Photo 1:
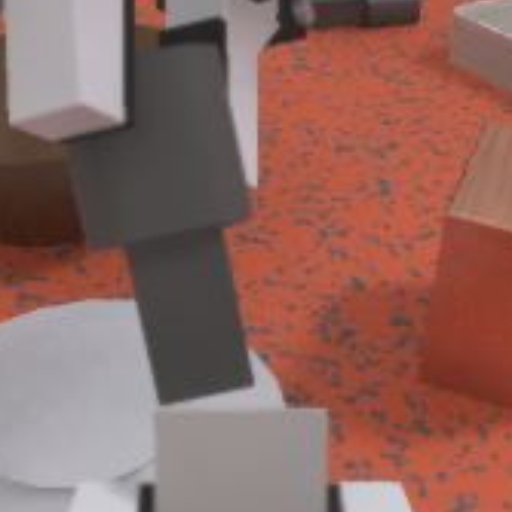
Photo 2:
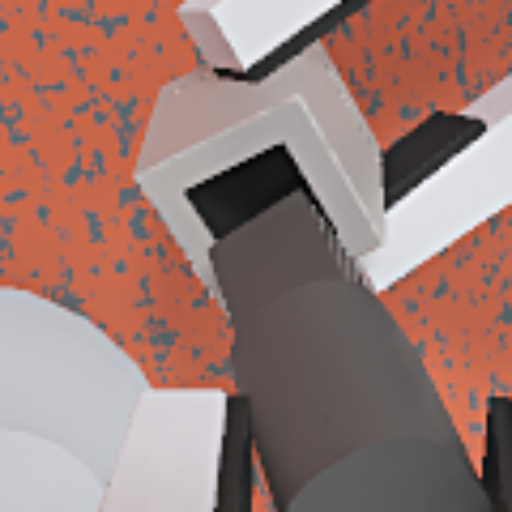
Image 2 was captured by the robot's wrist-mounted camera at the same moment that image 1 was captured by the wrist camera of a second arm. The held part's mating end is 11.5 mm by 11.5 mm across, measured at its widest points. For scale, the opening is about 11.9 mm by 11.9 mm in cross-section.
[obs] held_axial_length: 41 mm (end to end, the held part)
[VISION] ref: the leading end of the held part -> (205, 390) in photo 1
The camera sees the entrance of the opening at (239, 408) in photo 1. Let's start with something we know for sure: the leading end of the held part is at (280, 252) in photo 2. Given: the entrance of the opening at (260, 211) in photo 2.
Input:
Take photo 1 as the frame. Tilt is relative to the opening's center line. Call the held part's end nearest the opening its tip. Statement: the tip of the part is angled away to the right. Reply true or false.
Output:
true
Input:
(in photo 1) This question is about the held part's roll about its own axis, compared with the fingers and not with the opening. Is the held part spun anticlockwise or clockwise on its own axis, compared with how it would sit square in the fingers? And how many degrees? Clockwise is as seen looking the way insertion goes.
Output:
anticlockwise, 30°
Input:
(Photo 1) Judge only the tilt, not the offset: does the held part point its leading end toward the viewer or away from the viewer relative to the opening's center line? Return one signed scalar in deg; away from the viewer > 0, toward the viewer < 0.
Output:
11
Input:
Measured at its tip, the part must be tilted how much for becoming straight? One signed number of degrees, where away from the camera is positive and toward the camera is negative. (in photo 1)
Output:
-11°
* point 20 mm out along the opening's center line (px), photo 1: (239, 248)
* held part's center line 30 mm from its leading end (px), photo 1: (153, 151)
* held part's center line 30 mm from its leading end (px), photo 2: (359, 441)
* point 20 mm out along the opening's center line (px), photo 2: (250, 311)
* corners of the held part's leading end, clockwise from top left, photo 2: (209, 247), (298, 189), (349, 257), (264, 312)
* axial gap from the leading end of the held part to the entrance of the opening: 2.3 mm
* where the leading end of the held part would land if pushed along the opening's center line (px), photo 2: (281, 242)
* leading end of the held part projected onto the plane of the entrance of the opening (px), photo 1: (205, 408)
